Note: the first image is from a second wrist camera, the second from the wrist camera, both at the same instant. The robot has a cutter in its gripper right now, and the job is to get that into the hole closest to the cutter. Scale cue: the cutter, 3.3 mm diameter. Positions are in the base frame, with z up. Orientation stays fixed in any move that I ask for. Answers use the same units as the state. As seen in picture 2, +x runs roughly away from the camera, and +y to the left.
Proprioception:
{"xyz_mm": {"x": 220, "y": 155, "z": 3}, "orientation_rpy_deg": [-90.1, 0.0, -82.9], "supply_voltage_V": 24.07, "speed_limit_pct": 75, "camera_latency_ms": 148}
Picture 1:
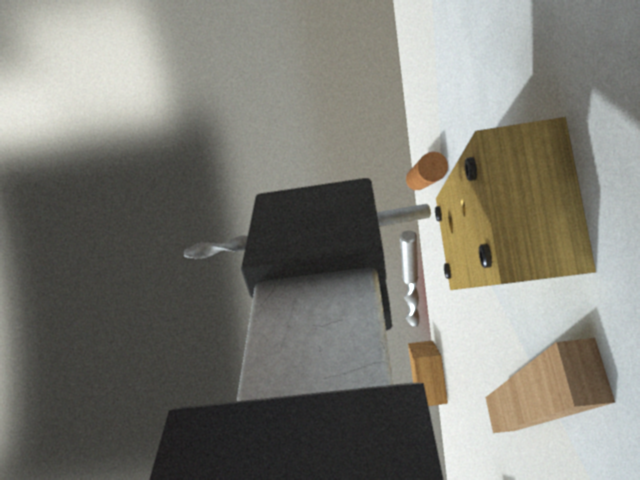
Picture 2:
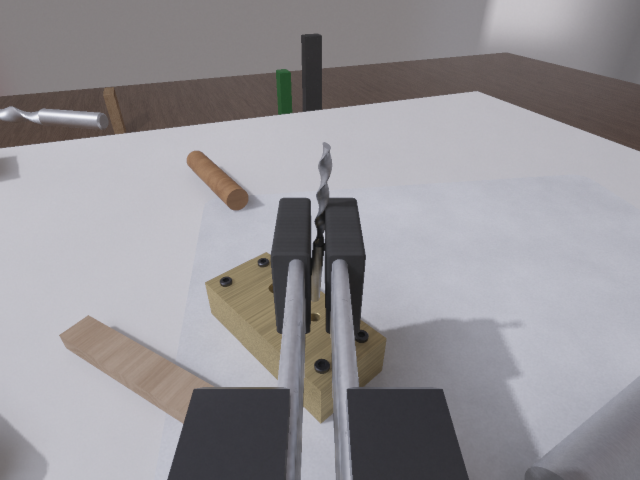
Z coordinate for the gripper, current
3

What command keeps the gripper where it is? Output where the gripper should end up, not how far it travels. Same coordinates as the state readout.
{"x": 220, "y": 155, "z": 3}
